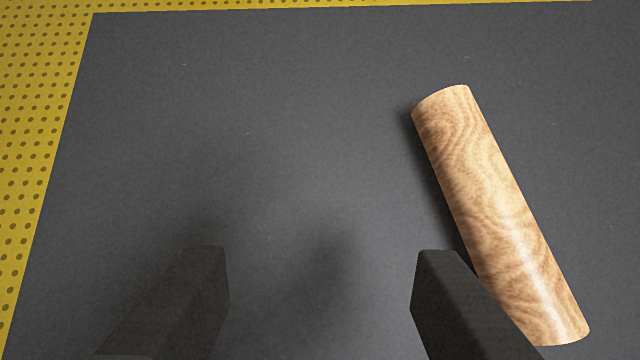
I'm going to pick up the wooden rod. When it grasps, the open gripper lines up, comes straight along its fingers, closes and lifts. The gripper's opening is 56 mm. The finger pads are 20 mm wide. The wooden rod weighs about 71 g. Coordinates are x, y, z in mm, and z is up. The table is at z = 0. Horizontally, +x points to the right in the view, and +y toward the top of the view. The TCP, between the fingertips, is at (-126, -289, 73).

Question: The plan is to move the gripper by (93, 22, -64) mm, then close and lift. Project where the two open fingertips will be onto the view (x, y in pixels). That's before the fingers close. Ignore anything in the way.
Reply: (434, 226) and (534, 228)

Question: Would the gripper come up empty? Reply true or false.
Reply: false

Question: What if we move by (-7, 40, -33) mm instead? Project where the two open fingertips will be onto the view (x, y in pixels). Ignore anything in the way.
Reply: (245, 179) and (365, 182)

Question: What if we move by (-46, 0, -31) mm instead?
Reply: (142, 271) and (275, 273)
